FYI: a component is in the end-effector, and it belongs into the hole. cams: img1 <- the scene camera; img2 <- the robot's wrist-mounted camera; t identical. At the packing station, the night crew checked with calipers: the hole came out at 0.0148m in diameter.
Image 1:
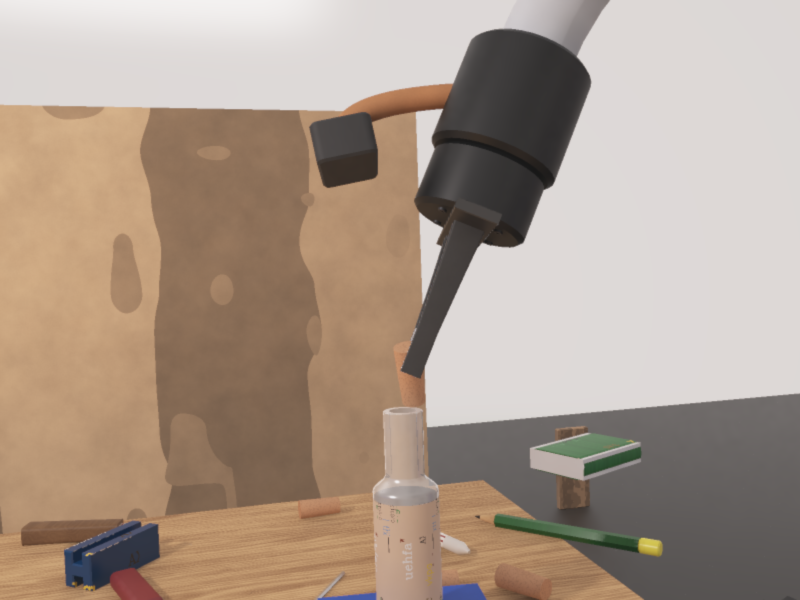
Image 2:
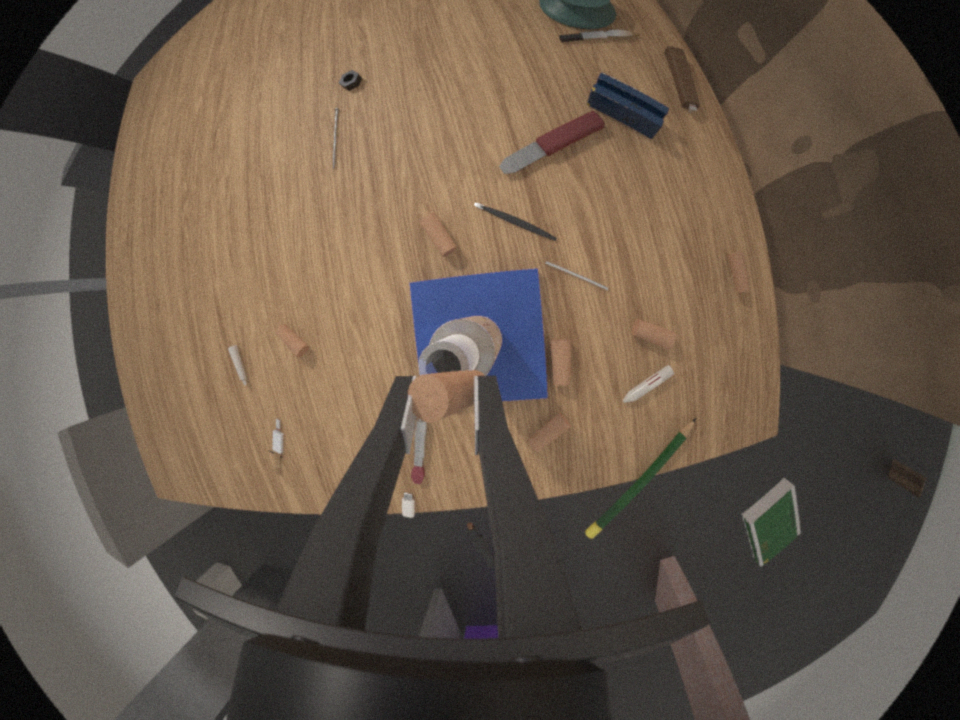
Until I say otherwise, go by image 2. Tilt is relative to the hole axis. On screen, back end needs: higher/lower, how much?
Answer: Lower, 6°
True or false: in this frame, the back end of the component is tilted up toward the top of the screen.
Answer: True
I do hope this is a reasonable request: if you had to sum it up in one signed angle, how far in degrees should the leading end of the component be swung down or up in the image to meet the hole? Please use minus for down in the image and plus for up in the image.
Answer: +6°
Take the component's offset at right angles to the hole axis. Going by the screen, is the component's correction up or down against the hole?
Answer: The correction is up on the screen.
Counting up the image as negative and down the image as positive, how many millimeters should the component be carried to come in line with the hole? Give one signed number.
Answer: -6.9 mm
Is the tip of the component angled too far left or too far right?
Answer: Too far right
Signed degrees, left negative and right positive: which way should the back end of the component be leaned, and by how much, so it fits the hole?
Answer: +18°
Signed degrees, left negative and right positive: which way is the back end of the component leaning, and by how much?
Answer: -18°
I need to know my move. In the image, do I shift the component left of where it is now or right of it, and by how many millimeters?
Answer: Left of it, 13.2 mm
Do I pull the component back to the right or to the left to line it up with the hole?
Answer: left
